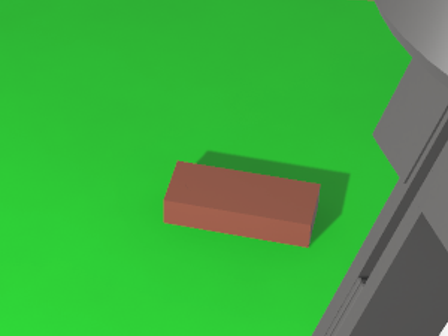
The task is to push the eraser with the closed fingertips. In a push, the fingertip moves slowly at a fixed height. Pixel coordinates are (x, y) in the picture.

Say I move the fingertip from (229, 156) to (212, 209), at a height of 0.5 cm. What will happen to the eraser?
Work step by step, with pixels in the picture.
In the picture, it goes mostly down.
The center of mass is at (241, 203).
The push's line passes left of the center of mass.
Pushing down, left of the center of mass, turns it counterclockwise.
Answer: It slides, and turns counterclockwise by about 30° (seen from above).
